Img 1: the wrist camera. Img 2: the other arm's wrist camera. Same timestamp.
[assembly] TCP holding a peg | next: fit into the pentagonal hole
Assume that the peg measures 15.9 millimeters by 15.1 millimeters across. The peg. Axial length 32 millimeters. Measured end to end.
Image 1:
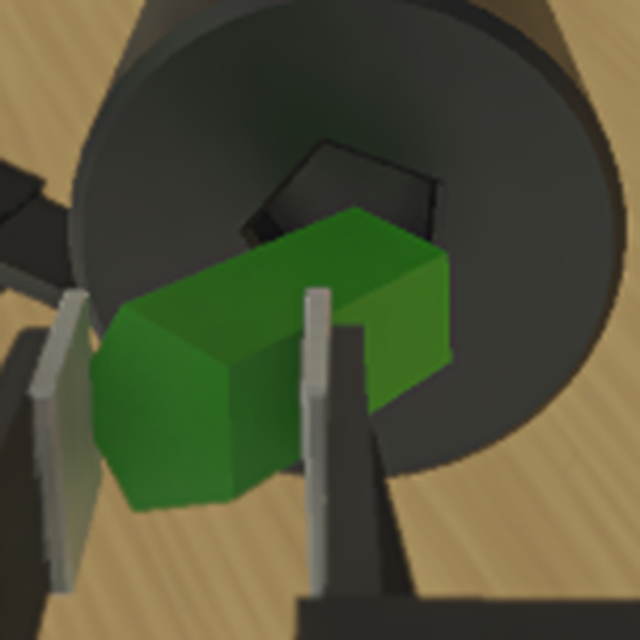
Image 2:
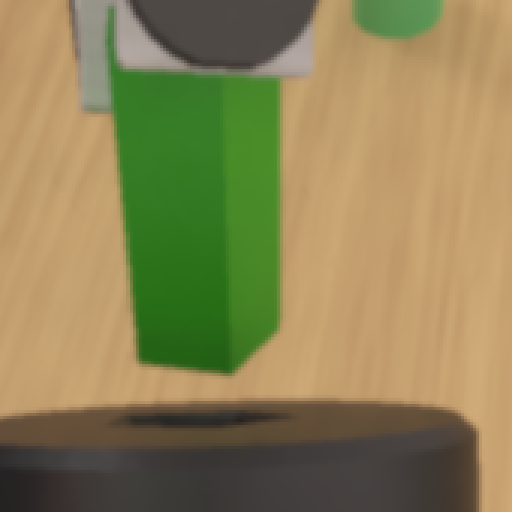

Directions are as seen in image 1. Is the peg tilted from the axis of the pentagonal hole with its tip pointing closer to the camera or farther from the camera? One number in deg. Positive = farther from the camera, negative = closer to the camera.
11
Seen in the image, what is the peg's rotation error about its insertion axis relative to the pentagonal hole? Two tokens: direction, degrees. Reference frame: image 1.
anticlockwise 8
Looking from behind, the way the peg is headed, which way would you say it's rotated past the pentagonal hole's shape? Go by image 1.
Counterclockwise.
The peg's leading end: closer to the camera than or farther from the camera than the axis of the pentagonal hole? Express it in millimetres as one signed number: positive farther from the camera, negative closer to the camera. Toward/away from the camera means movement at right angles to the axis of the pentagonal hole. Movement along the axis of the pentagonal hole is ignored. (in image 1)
1.5
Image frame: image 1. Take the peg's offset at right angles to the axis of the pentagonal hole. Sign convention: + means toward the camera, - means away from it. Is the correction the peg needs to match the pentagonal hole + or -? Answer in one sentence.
The correction is +.
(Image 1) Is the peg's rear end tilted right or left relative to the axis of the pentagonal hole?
left
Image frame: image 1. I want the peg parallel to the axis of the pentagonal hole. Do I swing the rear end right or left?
right
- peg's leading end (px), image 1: (382, 296)
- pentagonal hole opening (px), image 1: (350, 238)
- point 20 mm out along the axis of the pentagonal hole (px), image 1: (351, 347)
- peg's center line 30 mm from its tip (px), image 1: (176, 405)
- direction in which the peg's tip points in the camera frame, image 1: [0.58, -0.10, 0.81]
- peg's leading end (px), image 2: (201, 334)
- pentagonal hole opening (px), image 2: (197, 418)
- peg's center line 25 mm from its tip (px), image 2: (190, 104)
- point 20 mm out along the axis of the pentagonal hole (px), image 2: (191, 221)
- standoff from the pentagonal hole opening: 8.6 mm
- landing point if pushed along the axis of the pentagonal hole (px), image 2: (204, 415)
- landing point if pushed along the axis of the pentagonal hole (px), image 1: (380, 252)
